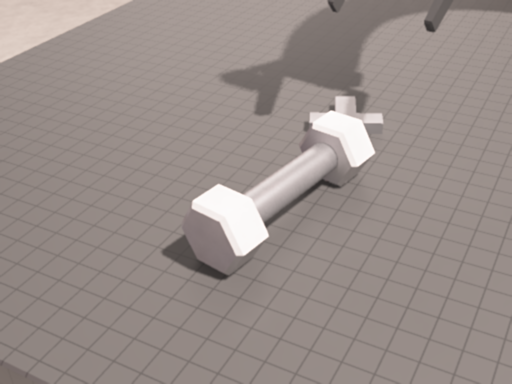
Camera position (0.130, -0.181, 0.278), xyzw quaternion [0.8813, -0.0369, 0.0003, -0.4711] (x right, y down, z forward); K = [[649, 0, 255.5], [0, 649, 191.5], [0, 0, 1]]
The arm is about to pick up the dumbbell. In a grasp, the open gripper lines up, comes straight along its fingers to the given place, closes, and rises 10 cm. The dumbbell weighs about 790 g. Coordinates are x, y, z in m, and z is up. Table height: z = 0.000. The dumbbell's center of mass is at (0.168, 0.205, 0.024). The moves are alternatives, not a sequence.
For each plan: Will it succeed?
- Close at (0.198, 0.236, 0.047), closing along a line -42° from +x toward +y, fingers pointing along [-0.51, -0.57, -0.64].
No.
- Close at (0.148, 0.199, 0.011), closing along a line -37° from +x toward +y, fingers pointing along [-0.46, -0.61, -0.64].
Yes.
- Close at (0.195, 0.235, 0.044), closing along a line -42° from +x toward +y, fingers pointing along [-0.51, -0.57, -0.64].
No.
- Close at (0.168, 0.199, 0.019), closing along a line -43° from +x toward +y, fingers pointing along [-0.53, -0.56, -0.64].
Yes.
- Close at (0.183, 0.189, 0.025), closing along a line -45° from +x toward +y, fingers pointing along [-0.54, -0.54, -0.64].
Yes.
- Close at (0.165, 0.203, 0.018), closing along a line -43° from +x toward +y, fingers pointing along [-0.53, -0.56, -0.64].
Yes.
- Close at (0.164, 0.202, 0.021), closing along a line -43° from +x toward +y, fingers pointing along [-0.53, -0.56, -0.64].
Yes.
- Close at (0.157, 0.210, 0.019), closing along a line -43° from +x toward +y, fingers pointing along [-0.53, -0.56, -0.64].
Yes.
